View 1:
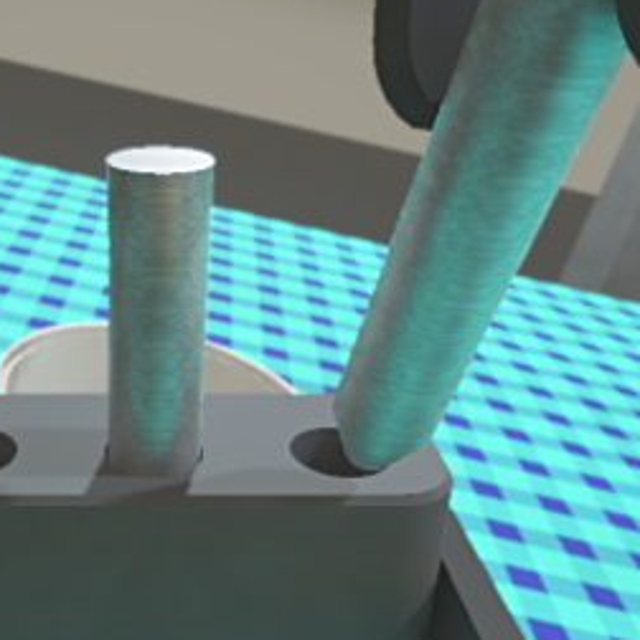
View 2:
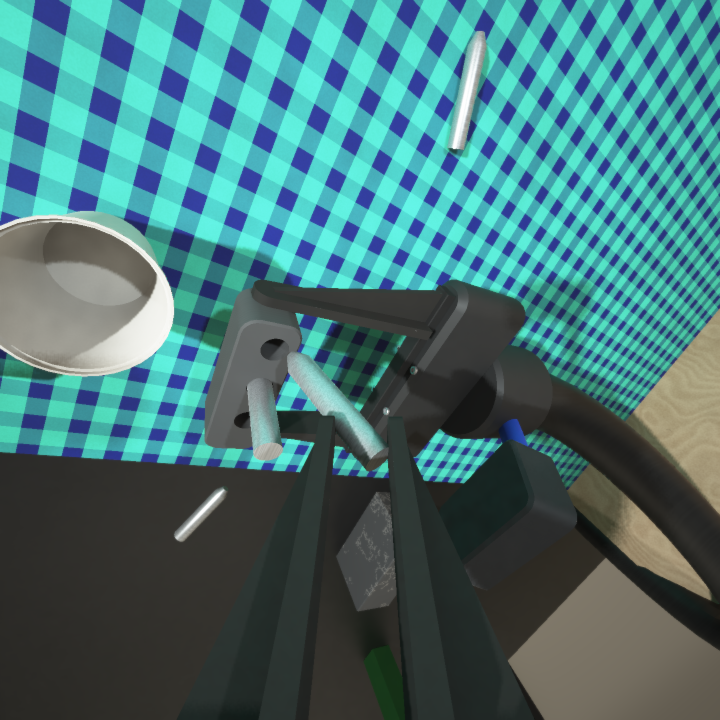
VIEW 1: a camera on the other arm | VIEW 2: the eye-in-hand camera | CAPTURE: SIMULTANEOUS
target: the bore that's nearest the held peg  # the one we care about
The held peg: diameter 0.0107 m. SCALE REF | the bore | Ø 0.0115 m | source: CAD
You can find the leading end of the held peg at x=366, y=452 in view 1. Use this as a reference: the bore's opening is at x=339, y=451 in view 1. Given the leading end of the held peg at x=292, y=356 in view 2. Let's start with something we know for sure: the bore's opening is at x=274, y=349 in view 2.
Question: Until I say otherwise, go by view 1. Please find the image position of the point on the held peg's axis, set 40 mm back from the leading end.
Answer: x=506, y=131
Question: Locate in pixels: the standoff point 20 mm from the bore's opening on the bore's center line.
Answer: x=358, y=291
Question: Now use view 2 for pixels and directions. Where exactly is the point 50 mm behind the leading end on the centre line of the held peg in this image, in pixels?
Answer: x=365, y=443
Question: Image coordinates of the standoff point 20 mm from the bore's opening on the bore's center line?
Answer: x=281, y=383
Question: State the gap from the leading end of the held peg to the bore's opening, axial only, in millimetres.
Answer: 3.7 mm
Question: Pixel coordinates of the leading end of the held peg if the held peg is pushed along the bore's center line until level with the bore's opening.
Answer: x=290, y=350
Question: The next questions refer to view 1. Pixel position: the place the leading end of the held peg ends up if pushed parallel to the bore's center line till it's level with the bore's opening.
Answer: x=363, y=481
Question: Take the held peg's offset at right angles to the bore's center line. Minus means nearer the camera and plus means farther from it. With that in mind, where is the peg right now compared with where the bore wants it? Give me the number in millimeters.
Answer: -5.8 mm
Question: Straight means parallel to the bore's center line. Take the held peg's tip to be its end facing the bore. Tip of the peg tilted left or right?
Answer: Left
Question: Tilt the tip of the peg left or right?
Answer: Right
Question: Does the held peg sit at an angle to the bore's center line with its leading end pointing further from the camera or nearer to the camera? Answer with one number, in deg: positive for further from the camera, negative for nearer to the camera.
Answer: 18
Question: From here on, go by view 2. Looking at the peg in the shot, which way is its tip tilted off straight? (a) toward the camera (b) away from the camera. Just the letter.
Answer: a
